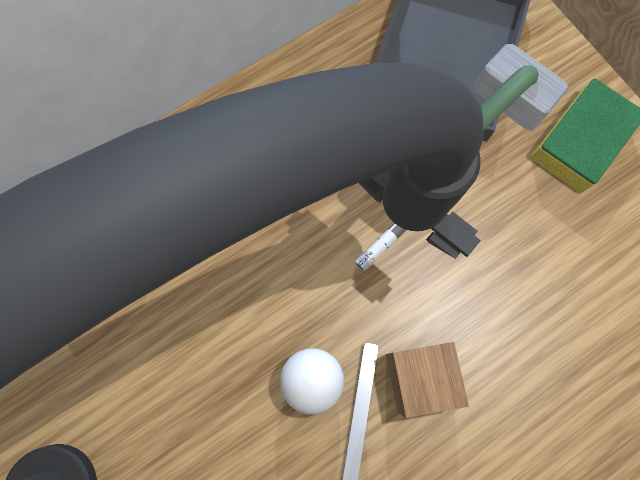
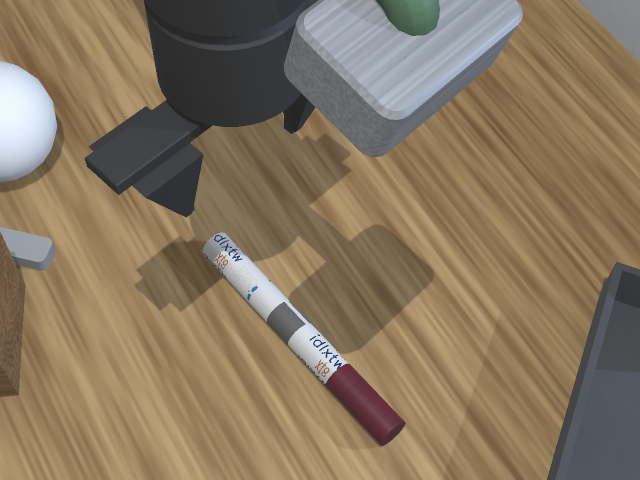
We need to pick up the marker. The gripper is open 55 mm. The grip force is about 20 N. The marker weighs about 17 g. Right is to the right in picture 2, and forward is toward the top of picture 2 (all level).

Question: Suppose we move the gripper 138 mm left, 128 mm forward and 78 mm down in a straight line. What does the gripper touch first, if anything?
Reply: The ball
